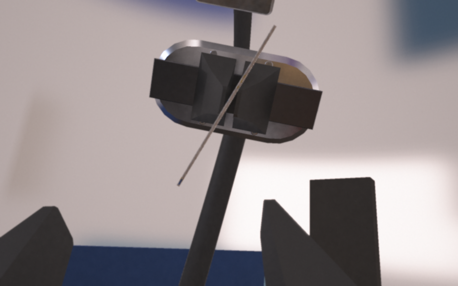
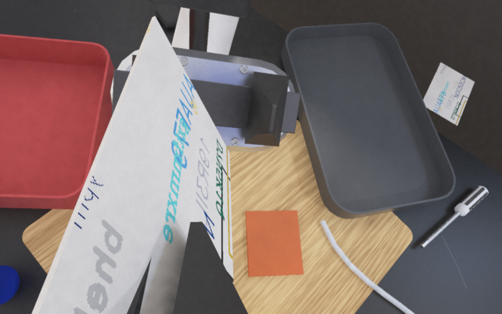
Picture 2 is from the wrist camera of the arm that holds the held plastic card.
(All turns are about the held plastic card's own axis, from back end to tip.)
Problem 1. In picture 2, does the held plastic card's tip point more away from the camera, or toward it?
away
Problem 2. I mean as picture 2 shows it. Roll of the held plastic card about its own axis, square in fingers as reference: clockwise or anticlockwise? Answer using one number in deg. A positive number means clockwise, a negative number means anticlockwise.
-20
